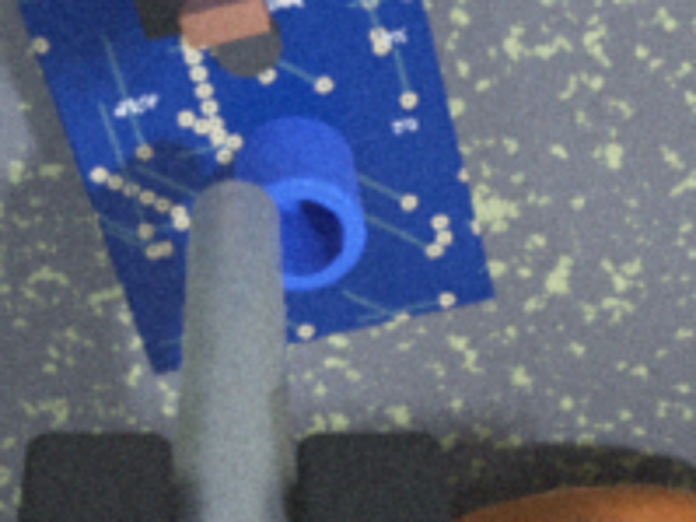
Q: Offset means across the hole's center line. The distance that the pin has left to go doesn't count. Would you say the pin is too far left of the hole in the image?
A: Yes

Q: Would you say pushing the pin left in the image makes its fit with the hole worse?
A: Yes

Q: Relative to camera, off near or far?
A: Near
